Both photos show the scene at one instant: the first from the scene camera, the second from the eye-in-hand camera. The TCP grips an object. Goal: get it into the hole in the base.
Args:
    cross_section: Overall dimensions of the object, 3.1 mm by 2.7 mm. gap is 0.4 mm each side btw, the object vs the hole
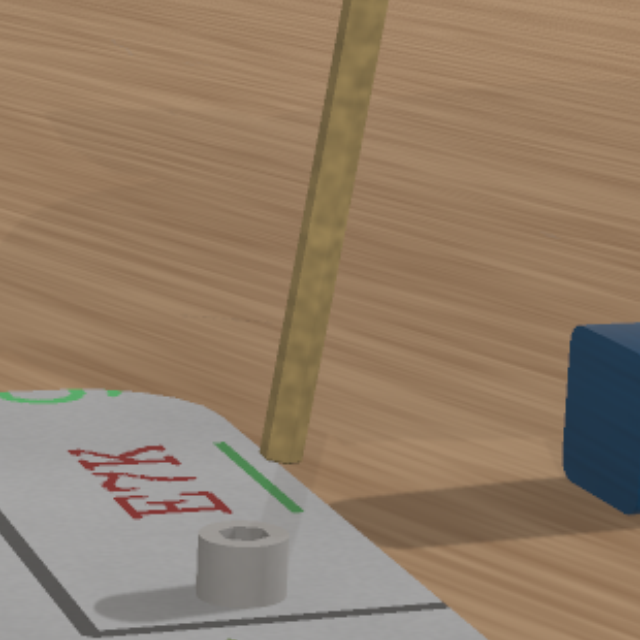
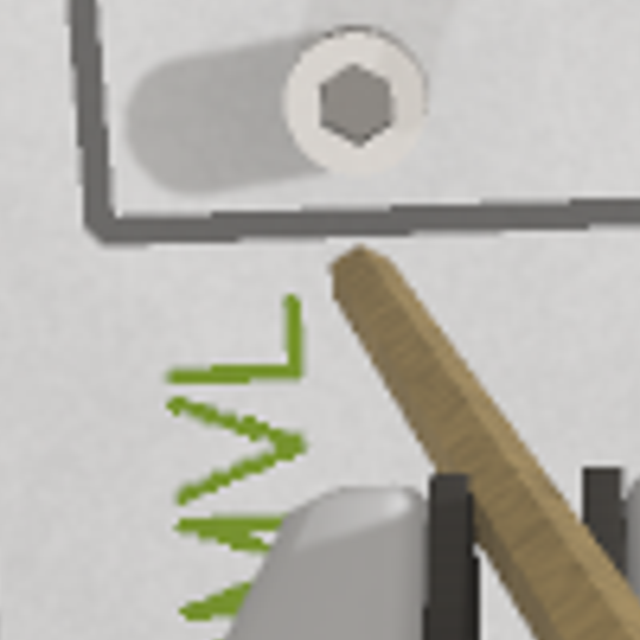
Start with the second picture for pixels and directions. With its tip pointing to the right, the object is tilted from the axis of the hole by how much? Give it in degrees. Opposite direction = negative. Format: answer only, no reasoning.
-8
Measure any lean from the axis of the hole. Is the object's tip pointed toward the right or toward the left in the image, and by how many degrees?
Toward the left, 8°
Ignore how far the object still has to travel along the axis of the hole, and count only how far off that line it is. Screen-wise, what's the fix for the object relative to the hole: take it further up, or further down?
Take it further up on the screen.
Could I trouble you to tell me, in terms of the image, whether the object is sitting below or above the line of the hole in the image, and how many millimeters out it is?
Below, 7.1 mm
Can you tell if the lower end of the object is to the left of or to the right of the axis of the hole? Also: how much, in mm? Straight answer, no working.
right, 0.3 mm
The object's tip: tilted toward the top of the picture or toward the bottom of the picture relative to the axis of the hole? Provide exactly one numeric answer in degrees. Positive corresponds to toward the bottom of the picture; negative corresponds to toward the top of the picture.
-1
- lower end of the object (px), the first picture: (280, 459)
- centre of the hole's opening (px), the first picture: (244, 533)
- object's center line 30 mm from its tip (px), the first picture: (356, 48)
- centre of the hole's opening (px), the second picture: (356, 104)
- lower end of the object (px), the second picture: (360, 277)
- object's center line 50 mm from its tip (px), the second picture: (511, 506)
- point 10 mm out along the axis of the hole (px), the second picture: (347, 125)
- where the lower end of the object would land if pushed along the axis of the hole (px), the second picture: (367, 254)
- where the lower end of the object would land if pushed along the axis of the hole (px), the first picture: (275, 562)
